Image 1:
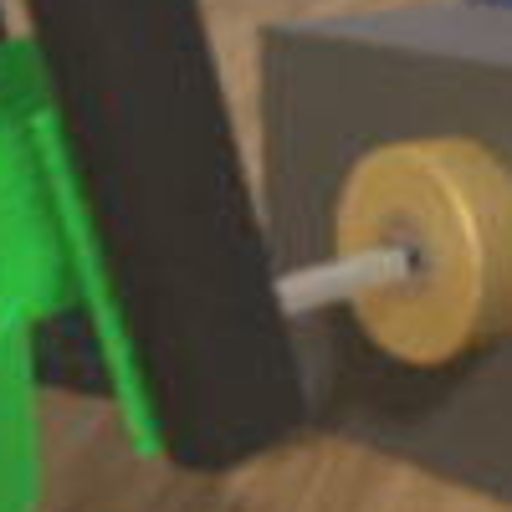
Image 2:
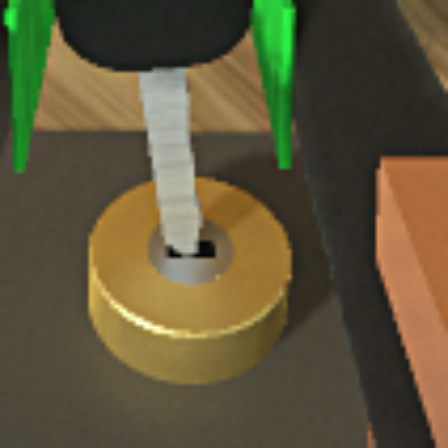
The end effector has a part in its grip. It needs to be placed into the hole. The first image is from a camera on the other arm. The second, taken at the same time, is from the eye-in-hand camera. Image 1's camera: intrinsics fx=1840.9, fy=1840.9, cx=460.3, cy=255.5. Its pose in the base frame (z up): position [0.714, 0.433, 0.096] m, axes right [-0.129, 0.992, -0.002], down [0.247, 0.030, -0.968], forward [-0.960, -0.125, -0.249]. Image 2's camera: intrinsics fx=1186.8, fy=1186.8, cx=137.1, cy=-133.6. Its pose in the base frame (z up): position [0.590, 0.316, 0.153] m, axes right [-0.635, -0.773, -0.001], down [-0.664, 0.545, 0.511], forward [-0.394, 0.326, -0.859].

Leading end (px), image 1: (402, 257)
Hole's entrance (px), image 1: (403, 256)
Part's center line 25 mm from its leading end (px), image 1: (265, 300)
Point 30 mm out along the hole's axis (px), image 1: (214, 298)
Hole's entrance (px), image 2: (190, 249)
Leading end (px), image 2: (189, 247)
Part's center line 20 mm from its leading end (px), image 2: (174, 142)
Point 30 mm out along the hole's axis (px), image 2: (200, 87)
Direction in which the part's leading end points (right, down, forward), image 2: [0.12, 0.86, 0.49]
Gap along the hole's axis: 0.3 mm
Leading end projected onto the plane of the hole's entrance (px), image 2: (189, 249)
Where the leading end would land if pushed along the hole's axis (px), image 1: (404, 256)

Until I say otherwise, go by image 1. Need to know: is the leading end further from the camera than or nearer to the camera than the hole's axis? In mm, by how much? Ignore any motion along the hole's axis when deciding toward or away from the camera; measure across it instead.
0.1 mm nearer

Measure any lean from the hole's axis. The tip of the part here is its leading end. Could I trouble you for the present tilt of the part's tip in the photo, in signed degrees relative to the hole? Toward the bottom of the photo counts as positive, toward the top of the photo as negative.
-4°

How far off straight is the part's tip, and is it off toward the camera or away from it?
7°, away from the camera

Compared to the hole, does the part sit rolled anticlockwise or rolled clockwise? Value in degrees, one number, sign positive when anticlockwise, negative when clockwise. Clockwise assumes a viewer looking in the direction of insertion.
0
